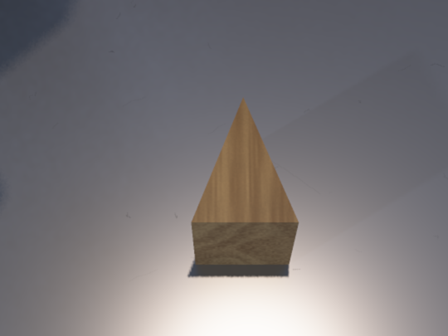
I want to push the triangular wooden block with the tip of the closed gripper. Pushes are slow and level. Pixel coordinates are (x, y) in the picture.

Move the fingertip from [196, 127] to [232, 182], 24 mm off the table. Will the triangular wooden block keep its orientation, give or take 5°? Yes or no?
No
